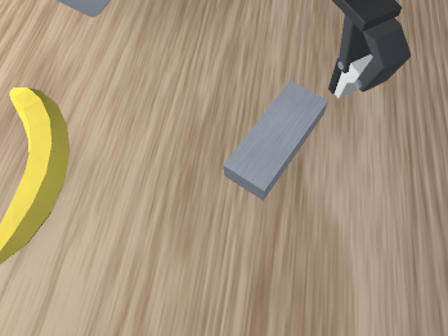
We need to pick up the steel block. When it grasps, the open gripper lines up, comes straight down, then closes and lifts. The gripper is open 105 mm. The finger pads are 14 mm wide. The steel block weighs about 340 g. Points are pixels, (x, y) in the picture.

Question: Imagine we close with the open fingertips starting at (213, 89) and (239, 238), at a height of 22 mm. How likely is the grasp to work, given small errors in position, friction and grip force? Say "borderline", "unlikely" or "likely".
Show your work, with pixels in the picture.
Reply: Way in: clear.
Between the pads: nothing. They close 5 mm short of it.
Answer: unlikely
